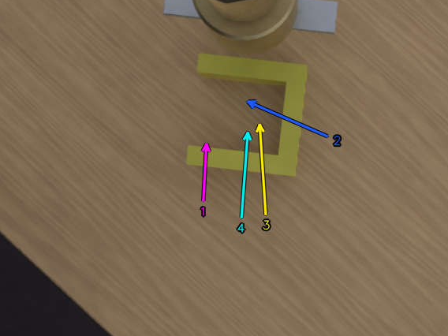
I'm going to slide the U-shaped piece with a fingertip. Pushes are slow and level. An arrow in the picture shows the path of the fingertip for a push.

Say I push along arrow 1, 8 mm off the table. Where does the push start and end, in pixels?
From [203, 200] to [206, 144]

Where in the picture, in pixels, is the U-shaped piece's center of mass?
[259, 117]

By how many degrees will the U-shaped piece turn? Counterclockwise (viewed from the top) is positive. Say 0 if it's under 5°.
-12
